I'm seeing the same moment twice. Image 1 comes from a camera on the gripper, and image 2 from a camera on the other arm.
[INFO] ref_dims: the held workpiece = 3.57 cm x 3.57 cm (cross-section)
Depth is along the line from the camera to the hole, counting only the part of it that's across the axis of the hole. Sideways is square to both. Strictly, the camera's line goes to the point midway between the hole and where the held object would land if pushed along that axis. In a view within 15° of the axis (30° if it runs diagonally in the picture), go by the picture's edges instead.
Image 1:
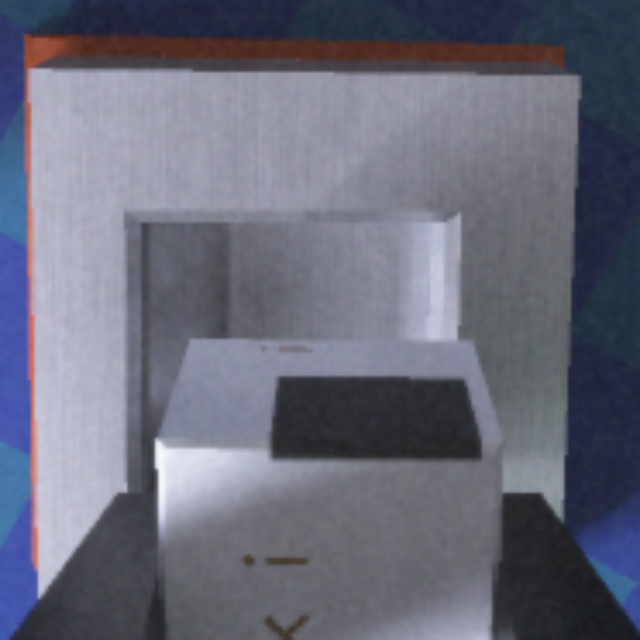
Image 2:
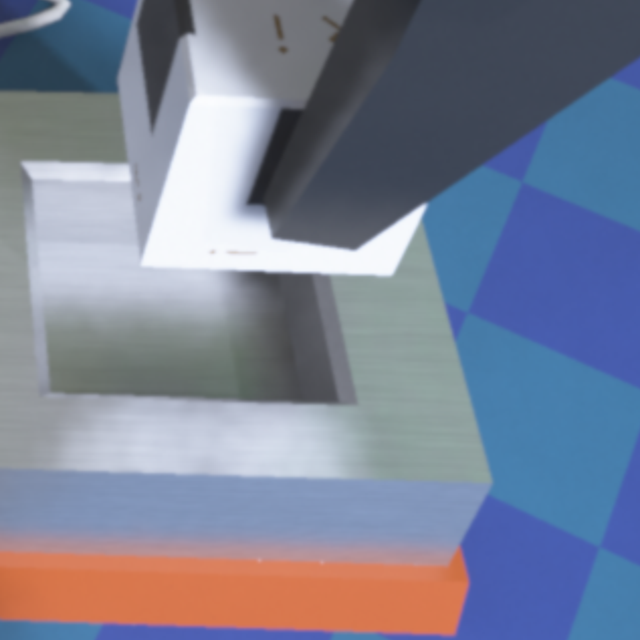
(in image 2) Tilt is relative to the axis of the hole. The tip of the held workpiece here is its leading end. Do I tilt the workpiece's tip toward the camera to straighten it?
Yes.

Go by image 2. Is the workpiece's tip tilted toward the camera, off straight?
No.

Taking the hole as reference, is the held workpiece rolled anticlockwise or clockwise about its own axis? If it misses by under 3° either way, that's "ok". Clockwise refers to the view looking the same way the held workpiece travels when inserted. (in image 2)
ok

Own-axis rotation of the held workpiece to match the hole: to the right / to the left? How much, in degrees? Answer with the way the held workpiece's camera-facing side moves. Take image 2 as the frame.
0°

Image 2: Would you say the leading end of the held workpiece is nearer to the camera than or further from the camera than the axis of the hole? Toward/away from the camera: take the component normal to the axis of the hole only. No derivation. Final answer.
Further

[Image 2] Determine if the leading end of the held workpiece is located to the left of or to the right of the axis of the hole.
Right
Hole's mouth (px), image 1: (293, 372)
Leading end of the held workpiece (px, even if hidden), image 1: (330, 470)
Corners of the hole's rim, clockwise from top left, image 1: (139, 224), (447, 225), (439, 514), (140, 518)
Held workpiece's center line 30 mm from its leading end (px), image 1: (329, 572)
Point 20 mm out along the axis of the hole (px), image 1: (296, 417)
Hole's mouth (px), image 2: (179, 276)
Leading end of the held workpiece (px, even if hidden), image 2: (247, 175)
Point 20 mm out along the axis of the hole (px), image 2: (201, 193)
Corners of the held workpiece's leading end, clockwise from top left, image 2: (122, 86), (342, 93), (383, 273), (145, 264)
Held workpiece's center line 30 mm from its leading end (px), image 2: (296, 41)
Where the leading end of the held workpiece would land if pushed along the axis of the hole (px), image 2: (224, 255)
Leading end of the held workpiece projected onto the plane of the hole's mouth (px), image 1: (324, 424)
